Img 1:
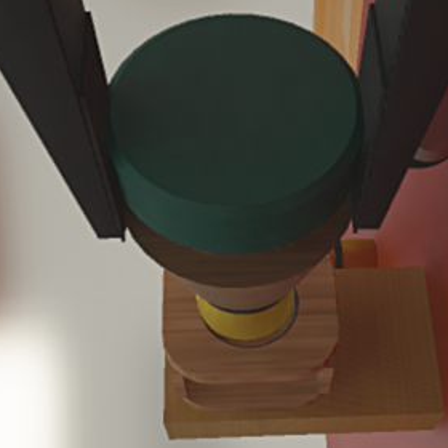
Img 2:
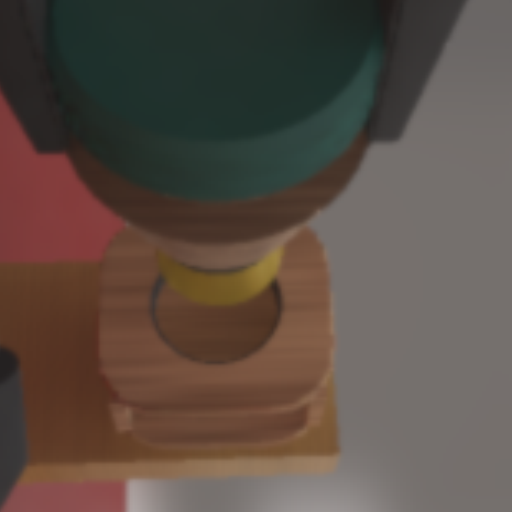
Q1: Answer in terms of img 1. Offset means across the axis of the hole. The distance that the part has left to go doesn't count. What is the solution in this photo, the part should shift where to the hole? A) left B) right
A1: B

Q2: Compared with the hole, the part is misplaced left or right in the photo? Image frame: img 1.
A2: Left

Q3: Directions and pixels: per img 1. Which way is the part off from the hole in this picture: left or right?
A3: left

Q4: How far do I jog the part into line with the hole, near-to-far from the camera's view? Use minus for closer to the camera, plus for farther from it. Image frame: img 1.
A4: +5.3 mm

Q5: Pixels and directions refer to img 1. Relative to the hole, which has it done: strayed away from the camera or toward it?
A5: toward
